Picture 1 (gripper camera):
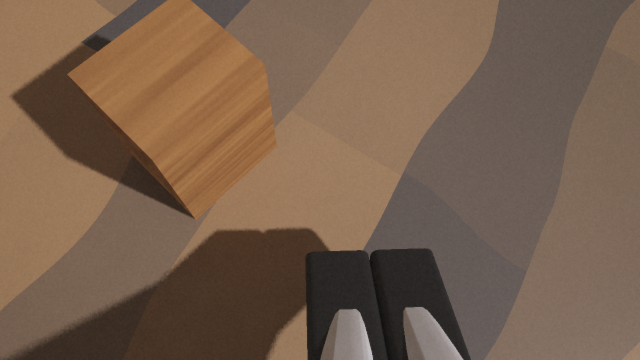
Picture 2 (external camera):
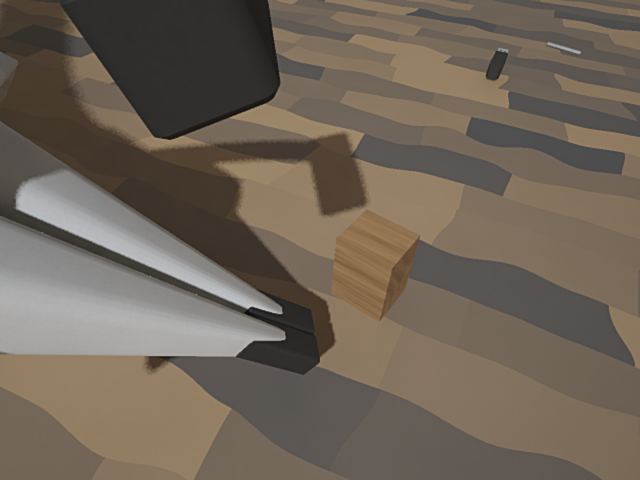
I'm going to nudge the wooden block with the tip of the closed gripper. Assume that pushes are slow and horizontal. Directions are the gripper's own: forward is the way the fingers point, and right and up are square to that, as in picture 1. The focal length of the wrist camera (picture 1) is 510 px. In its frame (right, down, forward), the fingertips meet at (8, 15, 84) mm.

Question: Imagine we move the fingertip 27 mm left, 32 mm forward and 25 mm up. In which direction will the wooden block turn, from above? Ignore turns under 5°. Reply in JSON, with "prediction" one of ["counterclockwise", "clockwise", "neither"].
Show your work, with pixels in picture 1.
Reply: The push goes from (368, 270) to (214, 62).
In picture 1, it goes mostly up.
The center of mass is at (188, 116). Projected to the push's height, it's at (185, 110).
The push's line passes right of the center of mass.
Pushing up, right of the center of mass, turns it counterclockwise.
Answer: {"prediction": "counterclockwise"}

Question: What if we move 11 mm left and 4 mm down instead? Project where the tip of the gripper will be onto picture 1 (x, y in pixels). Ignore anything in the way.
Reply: (301, 291)

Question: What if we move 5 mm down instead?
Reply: (366, 293)
